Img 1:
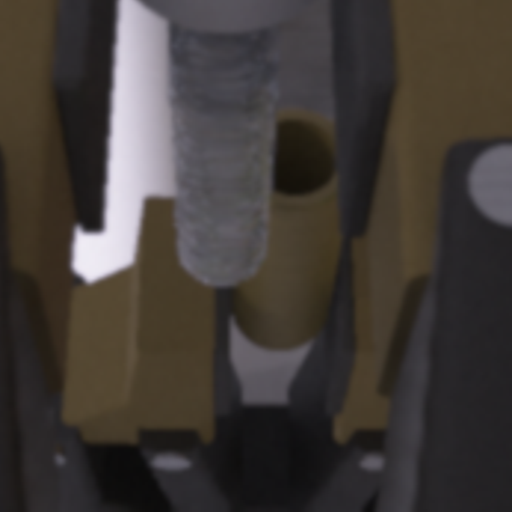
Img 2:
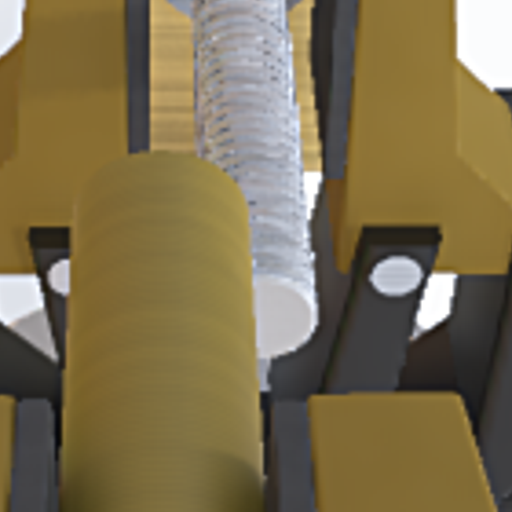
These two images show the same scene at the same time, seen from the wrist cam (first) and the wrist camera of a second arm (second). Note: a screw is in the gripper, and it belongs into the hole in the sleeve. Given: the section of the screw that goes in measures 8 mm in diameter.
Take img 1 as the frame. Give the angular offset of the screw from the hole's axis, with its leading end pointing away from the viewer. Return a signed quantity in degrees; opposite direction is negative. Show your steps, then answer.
If it were straight, the screw would be seen about 26° from end-on
It's seen about 26° from end-on
Its back end leans 26 - 26 = 0°
Answer: 0

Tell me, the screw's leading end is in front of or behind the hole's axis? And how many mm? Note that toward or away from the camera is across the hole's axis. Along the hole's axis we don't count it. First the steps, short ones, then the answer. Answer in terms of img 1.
Leading end at (222, 248), hole at (294, 157)
Gap along the axis ≈ 0.1 mm
Pushed straight in, it lands at (222, 248)
Its miss has a component of 95.4 px toward the viewer
Scale that way ≈ 9.63 px/mm
Offset = 95.4 / 9.63 = 9.9 mm
Answer: 9.9 mm in front
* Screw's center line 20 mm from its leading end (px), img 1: (223, 136)
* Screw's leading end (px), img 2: (259, 321)
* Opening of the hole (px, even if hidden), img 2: (160, 215)
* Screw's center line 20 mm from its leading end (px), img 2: (247, 135)
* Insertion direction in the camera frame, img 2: [-0.01, 0.73, -0.68]
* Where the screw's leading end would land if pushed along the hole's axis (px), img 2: (260, 322)

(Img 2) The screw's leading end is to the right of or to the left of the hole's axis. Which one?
Right
